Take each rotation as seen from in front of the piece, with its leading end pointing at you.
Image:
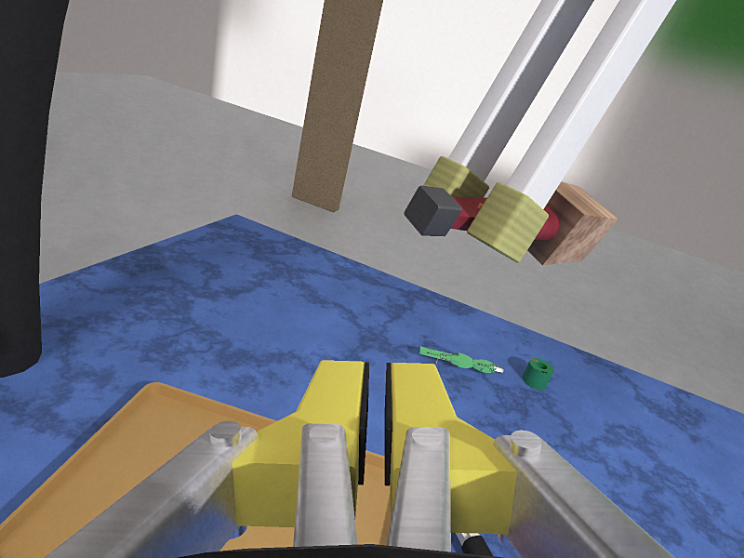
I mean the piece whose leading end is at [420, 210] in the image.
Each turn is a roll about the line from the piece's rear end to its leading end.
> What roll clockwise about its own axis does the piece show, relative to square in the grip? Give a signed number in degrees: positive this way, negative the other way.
15
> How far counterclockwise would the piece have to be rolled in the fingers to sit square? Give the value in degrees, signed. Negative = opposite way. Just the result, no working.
15
